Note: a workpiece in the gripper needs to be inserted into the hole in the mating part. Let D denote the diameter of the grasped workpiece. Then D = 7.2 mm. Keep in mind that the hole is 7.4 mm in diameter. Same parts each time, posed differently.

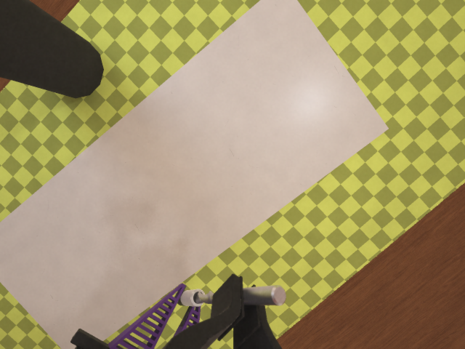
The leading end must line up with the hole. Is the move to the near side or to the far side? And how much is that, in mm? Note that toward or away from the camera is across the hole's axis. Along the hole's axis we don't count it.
0 mm
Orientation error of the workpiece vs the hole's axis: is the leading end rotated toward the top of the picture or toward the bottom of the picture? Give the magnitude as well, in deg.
0°
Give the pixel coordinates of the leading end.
(198, 297)

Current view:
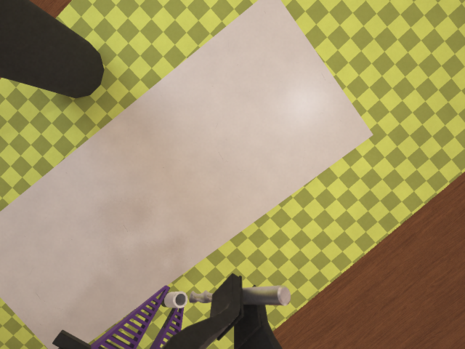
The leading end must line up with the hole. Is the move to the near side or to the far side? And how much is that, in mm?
near side, 3 mm
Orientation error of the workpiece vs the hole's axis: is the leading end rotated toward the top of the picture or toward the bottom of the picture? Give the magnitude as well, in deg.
0°
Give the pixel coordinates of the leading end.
(191, 296)

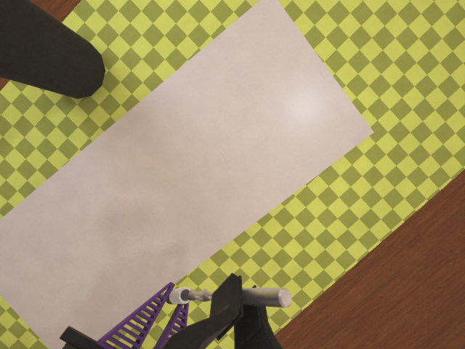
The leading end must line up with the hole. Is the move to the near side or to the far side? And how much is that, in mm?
0 mm
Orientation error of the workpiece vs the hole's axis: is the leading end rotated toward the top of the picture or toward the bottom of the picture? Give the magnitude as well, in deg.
up, 4°
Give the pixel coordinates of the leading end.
(190, 294)

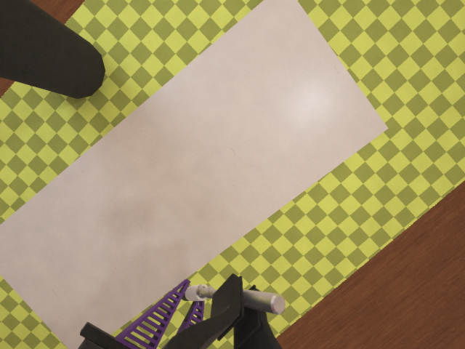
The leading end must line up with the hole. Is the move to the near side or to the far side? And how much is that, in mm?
far side, 3 mm
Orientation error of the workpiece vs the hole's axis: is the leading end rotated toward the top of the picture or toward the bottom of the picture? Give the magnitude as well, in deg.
up, 5°
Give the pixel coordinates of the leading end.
(199, 289)

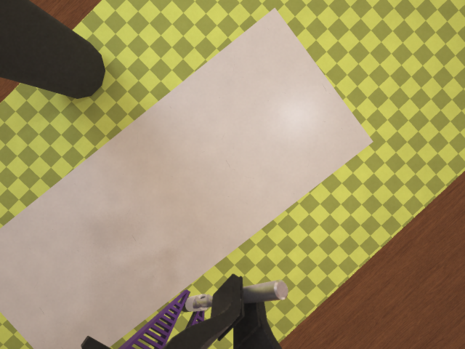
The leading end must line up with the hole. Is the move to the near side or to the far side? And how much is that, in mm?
far side, 9 mm
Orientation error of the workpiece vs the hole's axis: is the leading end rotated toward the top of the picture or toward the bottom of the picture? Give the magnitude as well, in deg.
0°
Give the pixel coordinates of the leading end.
(195, 302)

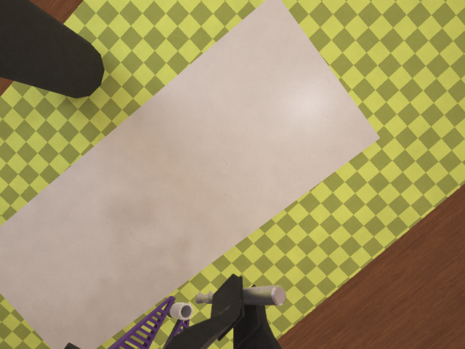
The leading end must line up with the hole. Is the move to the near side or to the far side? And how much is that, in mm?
near side, 4 mm
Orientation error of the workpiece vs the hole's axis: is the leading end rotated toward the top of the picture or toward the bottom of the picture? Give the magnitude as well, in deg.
0°
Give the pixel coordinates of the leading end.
(198, 297)
